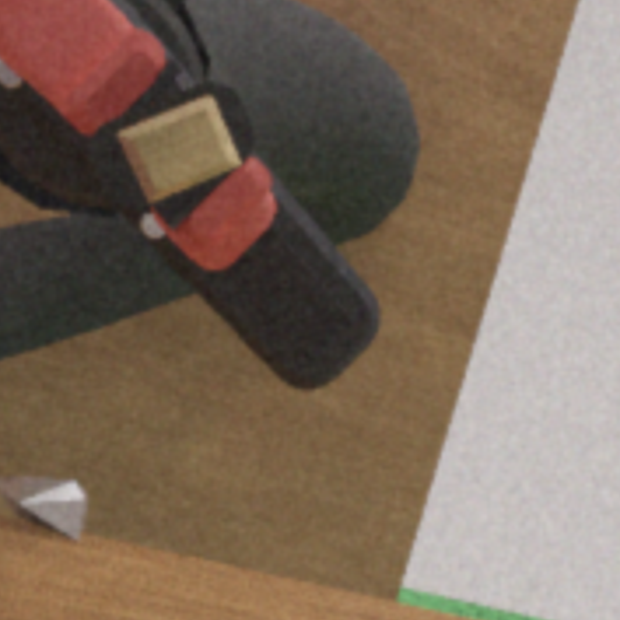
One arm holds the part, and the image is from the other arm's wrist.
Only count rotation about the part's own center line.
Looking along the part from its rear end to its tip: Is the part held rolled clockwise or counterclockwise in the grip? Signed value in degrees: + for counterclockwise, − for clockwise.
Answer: 19.7

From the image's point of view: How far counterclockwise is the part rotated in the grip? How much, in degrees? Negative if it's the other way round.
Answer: -19.7

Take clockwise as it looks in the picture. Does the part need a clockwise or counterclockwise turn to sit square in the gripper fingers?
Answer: Counterclockwise

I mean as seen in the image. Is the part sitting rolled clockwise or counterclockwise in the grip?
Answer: Clockwise
